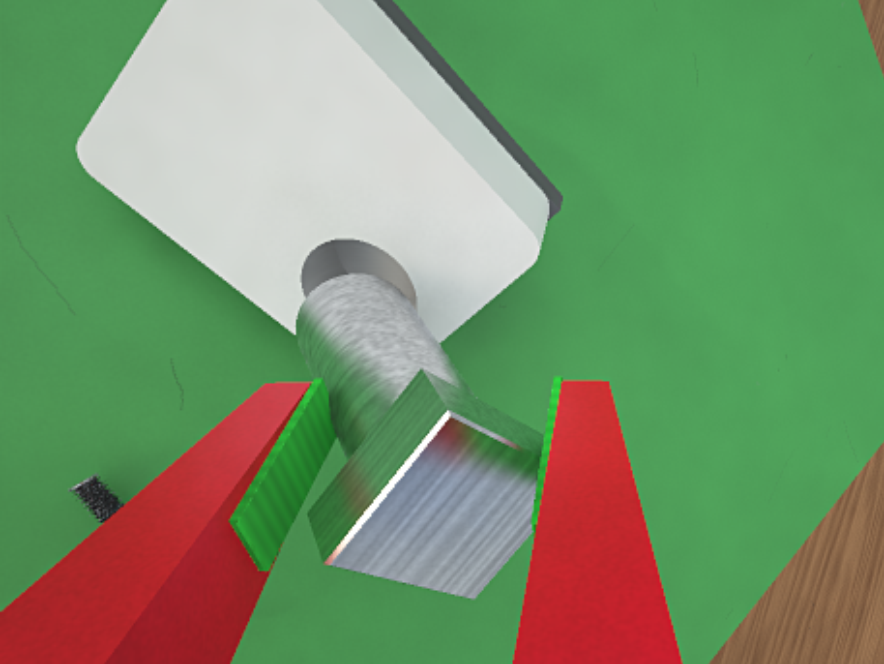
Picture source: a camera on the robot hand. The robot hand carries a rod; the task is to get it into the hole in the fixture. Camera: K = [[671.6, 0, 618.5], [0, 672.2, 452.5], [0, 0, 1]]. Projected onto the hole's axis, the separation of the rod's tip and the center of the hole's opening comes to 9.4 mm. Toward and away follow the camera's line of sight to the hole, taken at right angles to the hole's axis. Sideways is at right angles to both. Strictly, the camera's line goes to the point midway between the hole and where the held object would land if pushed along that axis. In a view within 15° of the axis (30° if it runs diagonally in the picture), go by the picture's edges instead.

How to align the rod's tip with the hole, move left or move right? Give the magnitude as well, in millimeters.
3 mm left
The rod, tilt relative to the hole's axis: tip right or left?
left
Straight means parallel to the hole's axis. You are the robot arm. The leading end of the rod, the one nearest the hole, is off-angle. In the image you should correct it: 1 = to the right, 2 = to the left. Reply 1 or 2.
1
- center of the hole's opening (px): (359, 293)
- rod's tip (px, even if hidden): (356, 325)
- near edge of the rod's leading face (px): (376, 280)
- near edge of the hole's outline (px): (386, 252)
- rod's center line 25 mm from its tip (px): (392, 390)
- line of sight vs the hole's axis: 33.5°
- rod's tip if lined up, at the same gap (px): (344, 315)
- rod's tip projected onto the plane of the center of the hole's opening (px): (370, 303)
